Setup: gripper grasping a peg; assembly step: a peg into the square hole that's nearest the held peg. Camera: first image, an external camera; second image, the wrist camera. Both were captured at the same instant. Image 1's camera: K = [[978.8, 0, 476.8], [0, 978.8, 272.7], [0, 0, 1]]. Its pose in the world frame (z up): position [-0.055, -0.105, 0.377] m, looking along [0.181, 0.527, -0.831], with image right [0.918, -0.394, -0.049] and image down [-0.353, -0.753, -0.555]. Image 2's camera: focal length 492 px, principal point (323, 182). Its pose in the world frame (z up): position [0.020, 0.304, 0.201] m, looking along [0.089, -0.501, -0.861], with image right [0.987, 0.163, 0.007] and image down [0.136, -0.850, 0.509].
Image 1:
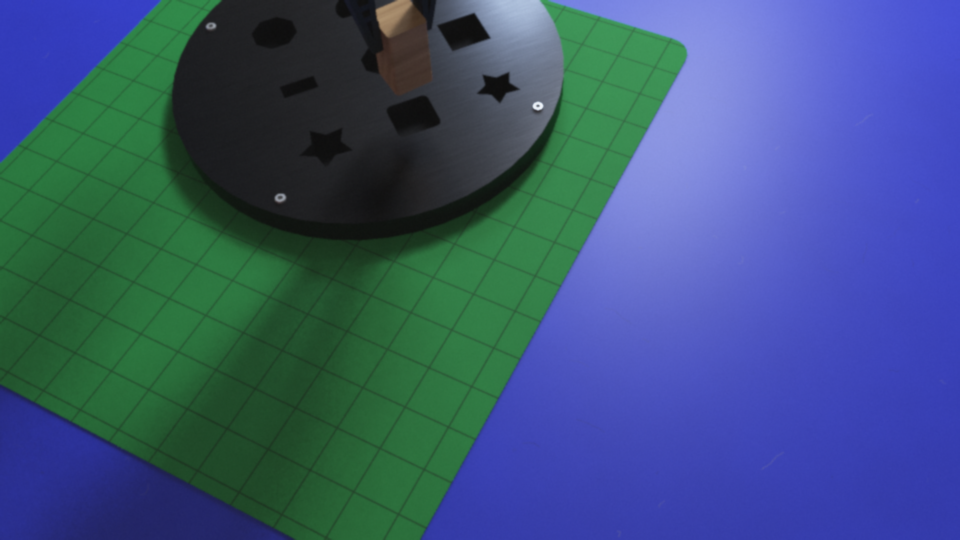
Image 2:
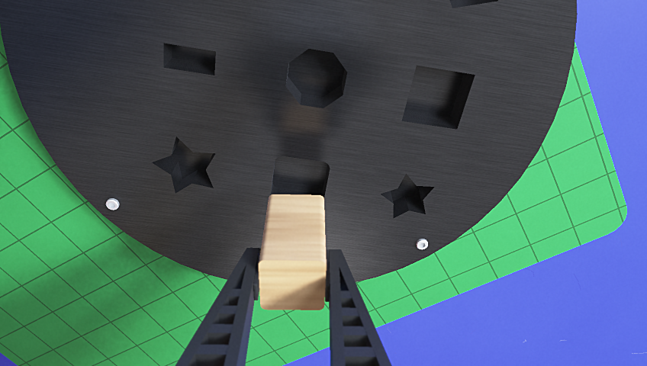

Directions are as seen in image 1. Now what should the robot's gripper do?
Twist the peg 8 degrees clockwise, as seen from its rear end. Then guide it straight in.
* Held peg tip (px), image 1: (405, 75)
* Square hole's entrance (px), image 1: (413, 115)
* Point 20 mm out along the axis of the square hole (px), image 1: (408, 85)
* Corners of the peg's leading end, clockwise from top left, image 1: (378, 71), (414, 55), (434, 80), (397, 96)
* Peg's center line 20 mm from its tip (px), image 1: (401, 42)
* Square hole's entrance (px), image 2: (299, 182)
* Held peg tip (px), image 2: (296, 217)
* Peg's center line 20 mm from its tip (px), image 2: (294, 254)
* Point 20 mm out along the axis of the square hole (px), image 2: (297, 211)
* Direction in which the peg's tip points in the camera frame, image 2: [-0.02, -0.51, 0.86]
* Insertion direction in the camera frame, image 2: [-0.01, -0.51, 0.86]
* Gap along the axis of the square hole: 25.5 mm
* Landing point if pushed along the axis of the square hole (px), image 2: (298, 180)
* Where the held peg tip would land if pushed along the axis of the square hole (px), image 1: (411, 114)

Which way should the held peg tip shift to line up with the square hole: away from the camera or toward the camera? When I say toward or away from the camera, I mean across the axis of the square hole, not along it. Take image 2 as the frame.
Away

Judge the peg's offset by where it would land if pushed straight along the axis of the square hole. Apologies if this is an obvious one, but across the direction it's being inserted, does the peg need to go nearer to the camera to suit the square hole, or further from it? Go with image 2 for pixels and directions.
further
